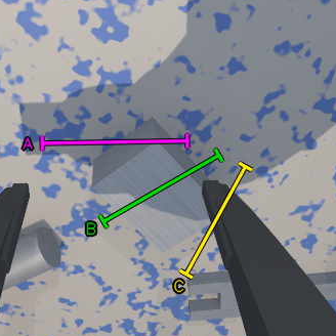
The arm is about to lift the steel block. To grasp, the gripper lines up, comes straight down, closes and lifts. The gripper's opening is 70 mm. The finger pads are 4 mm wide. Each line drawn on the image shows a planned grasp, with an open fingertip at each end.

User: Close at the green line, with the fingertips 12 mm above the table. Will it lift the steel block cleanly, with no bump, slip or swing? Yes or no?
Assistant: Yes
